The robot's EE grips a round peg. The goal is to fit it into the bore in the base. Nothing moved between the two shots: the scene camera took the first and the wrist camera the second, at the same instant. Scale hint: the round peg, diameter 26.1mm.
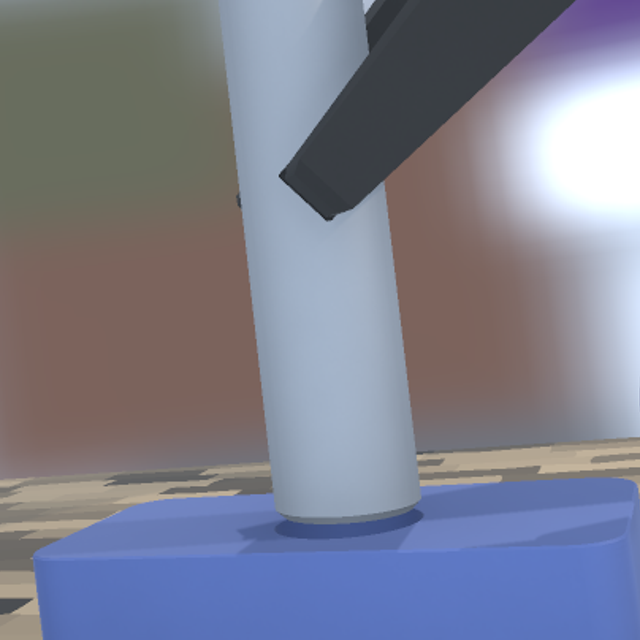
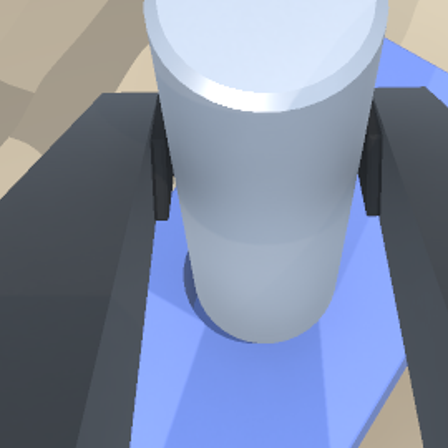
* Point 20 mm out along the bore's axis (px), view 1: (333, 409)
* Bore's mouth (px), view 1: (348, 521)
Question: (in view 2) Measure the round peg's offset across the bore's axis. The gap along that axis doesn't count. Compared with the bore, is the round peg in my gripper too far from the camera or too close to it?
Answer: It's too close to the camera.
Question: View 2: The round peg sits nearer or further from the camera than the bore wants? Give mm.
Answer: Nearer, 0.9 mm.
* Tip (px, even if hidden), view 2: (265, 274)
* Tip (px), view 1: (348, 510)
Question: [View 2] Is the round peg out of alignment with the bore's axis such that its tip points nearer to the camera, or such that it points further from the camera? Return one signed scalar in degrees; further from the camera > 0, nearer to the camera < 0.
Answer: 1.2
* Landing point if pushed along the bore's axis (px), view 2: (265, 277)
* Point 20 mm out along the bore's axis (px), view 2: (253, 236)
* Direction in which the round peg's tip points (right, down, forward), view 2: [-0.01, 0.45, 0.89]
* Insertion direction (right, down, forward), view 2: [-0.01, 0.47, 0.88]
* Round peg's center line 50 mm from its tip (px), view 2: (265, 175)
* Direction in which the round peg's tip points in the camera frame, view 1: [0.11, 0.99, -0.04]
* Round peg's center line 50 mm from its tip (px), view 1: (316, 235)
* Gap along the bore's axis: 1.5 mm
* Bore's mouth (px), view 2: (254, 272)
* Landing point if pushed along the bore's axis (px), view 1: (349, 518)
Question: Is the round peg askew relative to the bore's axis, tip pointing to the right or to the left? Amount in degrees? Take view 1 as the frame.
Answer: Left, 1.2°
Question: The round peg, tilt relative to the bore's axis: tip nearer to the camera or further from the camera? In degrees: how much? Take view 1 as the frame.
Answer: Nearer, 0.3°
